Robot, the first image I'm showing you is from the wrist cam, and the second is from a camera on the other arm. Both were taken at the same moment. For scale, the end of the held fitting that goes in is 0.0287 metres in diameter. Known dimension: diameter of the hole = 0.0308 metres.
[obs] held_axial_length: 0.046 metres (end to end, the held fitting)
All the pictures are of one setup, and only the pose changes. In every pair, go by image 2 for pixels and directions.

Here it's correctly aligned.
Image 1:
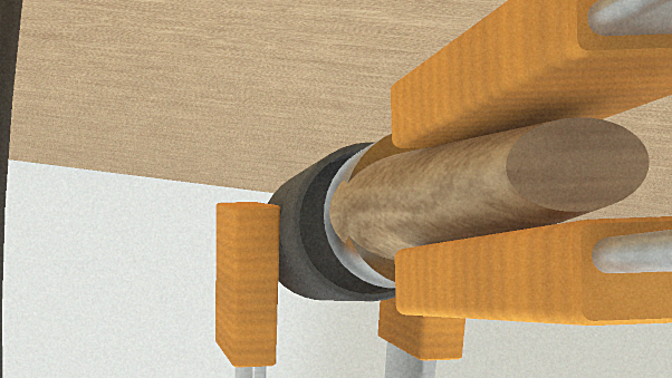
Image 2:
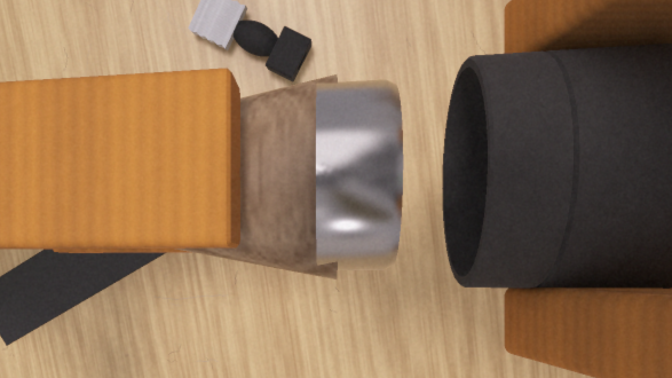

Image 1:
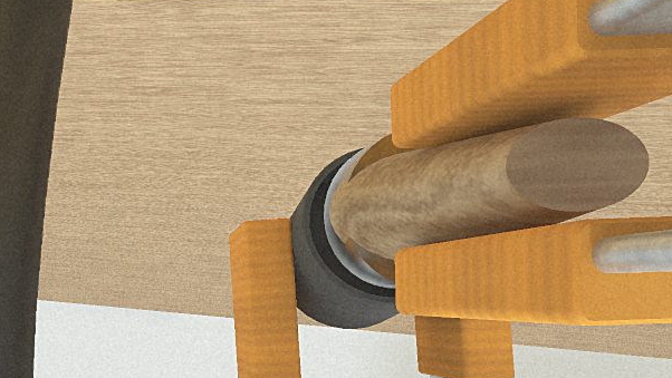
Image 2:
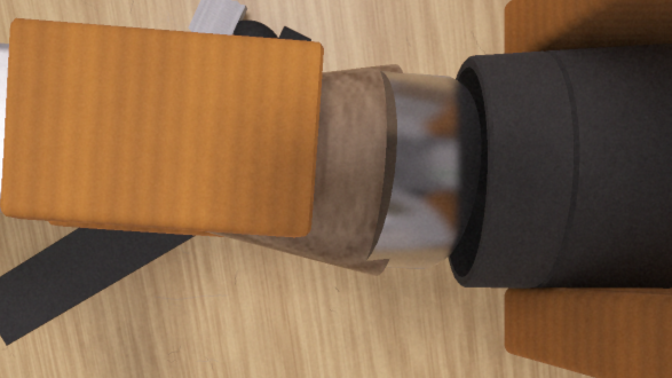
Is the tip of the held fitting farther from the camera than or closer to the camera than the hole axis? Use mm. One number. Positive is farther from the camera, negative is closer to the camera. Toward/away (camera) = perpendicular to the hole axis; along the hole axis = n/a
0.2
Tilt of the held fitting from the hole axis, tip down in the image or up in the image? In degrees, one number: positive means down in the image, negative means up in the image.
5.5
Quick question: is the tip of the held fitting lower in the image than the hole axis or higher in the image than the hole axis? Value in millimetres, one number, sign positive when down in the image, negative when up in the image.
0.0
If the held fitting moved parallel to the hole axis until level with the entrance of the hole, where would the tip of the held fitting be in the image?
(461, 174)

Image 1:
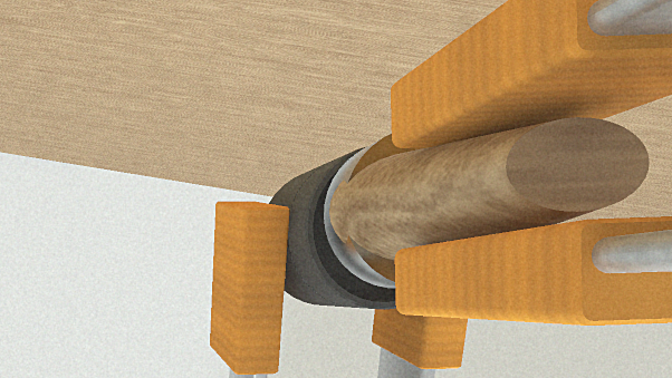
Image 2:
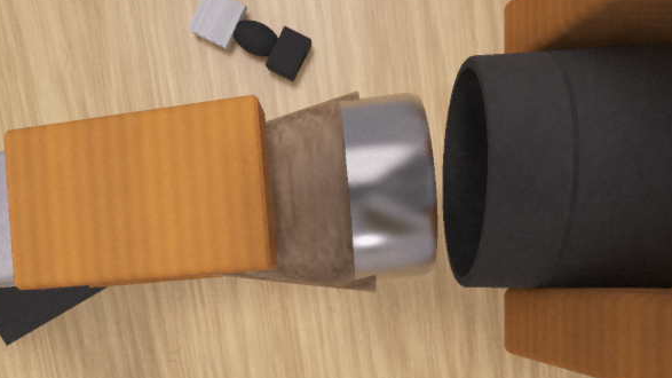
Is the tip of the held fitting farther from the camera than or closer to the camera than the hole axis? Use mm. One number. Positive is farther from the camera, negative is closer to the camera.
1.6
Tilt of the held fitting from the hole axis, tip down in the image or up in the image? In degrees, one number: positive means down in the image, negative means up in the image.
-5.0
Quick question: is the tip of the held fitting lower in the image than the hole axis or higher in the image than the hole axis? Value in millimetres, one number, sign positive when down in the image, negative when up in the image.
1.6
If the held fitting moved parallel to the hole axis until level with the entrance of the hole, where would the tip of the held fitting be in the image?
(459, 185)

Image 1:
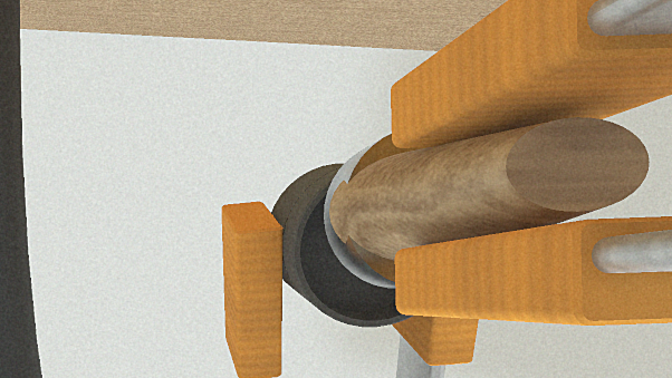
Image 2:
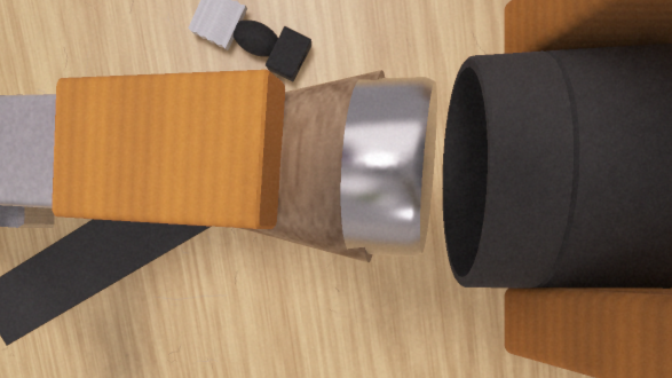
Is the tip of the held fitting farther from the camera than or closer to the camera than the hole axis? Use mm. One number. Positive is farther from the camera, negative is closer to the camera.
6.9
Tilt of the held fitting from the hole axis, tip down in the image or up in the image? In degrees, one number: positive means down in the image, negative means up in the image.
3.0
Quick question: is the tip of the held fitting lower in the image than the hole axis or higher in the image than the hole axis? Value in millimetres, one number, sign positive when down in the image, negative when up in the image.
-1.0
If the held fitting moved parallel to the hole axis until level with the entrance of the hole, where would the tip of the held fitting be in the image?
(453, 168)
